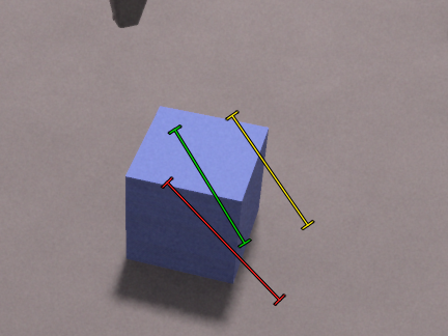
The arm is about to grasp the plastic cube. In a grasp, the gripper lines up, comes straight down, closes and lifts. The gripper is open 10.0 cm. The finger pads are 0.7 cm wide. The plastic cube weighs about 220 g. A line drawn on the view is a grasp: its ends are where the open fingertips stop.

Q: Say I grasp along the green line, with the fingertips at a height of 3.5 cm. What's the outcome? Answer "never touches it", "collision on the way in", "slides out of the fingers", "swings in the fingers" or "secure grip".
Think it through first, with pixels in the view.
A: Open fingertips: (174, 129) and (244, 243)
Way in: clear.
The fingers overlap it by 2.7 cm from their tips.
Width at the pads: 8.0 cm
Once gripped, the pads press on it about 15° from head-on.
Weight: about 220 g
Center of mass: (196, 194), 0.9 cm horizontally from the middle of where it's gripped
The pads can hold that.
Answer: secure grip
